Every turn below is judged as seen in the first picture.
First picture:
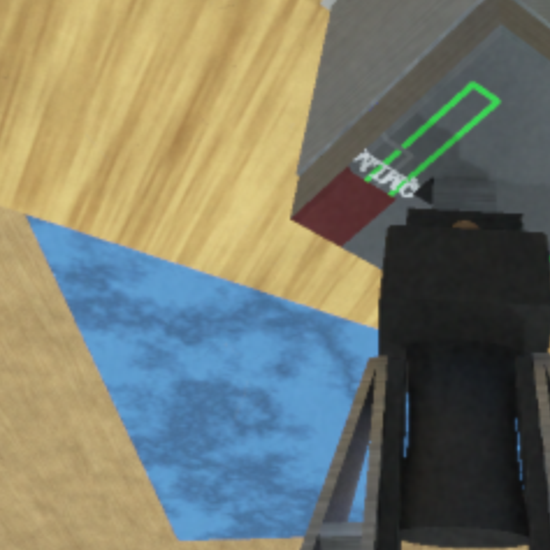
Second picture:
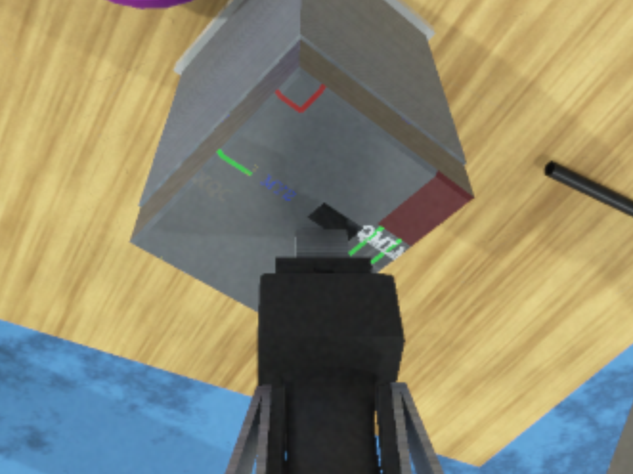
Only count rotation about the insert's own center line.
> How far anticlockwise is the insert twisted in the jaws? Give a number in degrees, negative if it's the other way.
-4
